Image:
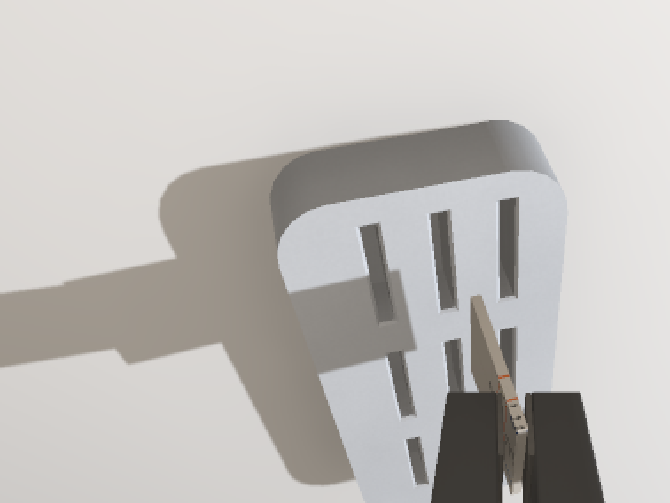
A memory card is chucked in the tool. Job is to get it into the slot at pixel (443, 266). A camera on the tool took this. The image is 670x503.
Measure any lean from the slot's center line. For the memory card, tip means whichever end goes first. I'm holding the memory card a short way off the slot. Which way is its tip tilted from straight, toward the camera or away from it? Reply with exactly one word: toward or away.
toward
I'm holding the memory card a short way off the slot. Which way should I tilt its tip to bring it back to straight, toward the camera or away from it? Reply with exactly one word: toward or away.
away
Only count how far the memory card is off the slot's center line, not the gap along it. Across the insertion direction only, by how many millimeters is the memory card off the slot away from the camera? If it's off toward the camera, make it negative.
+11.1 mm
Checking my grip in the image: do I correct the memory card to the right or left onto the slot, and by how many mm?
Left, 1.8 mm
